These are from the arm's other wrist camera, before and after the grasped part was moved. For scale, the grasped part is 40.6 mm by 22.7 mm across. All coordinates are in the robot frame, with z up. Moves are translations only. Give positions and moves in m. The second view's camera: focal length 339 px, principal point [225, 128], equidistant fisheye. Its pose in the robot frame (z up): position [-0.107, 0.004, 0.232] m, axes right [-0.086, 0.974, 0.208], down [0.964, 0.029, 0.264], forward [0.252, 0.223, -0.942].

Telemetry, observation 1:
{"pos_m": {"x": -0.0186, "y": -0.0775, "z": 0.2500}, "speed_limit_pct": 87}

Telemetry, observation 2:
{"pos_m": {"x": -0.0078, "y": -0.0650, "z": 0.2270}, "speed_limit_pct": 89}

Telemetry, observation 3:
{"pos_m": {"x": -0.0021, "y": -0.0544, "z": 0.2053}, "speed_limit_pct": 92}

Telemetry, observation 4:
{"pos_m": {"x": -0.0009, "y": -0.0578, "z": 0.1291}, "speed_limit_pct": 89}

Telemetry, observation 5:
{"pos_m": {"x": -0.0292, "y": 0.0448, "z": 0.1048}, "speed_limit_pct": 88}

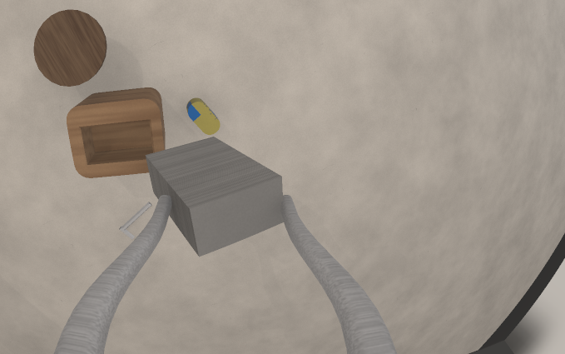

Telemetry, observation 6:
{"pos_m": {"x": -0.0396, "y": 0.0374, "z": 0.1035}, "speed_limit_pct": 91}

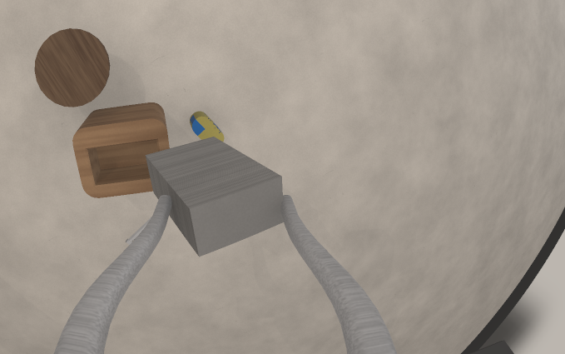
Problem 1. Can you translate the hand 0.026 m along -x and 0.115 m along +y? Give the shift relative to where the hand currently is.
{"x": -0.0260, "y": 0.1150, "z": 0.0000}

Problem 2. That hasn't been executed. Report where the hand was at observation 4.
{"x": -0.0009, "y": -0.0578, "z": 0.1291}
